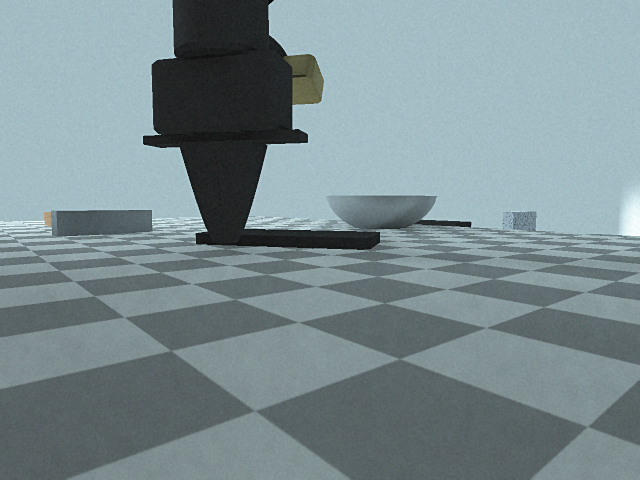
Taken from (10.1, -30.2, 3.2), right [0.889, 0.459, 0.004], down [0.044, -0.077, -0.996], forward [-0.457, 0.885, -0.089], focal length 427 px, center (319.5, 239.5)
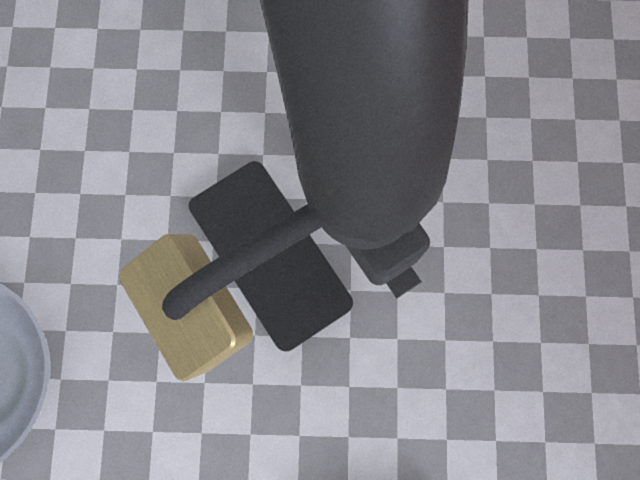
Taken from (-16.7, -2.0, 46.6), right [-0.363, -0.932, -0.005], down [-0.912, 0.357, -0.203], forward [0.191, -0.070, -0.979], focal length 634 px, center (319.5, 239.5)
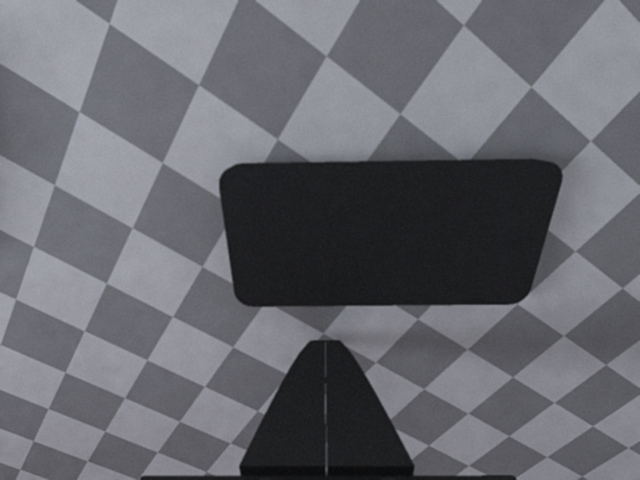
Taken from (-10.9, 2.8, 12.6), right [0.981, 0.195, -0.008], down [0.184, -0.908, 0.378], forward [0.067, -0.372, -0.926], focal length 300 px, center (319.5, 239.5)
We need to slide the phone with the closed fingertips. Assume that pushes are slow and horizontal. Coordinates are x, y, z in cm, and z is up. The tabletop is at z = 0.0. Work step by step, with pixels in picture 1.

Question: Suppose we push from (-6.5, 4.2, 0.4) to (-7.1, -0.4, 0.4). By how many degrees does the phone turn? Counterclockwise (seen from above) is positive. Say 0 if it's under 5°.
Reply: Center of mass: (290, 237)
Path: (331, 233) to (299, 236)
Looking along the push, its line passes 0.1 cm left of the center of mass.
That leaves almost no lever to turn it.
Answer: 0
